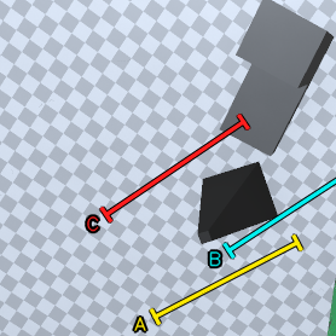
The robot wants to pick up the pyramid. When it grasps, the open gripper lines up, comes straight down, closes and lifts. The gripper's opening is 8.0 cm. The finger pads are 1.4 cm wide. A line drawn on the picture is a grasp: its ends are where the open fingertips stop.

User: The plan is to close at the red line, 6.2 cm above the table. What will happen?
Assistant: The fingers miss it, and close on air.
